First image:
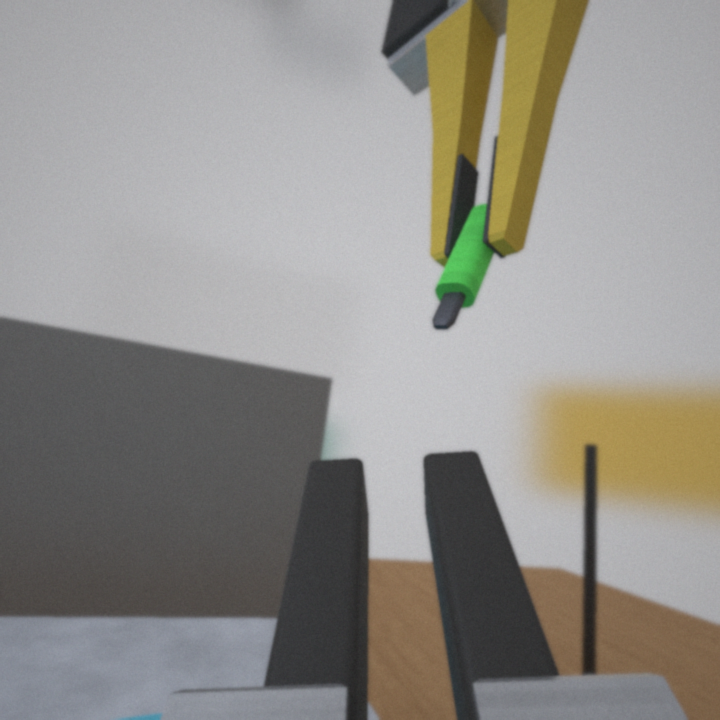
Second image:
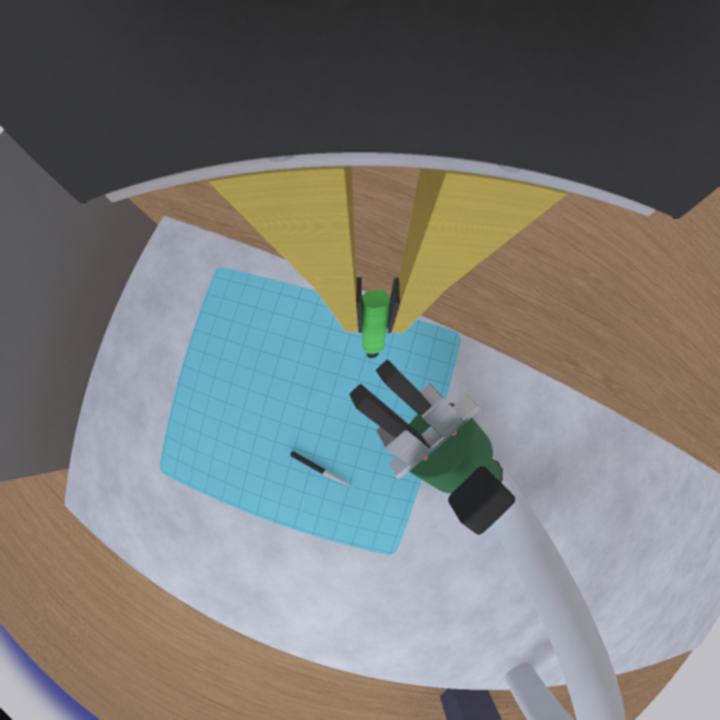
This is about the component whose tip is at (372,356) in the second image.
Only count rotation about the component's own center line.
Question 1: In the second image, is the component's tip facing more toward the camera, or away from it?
away
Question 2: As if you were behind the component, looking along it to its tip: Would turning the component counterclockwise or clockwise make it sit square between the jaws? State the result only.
clockwise
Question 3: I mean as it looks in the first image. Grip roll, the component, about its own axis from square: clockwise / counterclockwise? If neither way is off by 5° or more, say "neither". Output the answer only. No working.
clockwise
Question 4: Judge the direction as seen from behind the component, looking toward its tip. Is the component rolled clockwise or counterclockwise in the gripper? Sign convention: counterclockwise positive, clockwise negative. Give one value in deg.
12.4
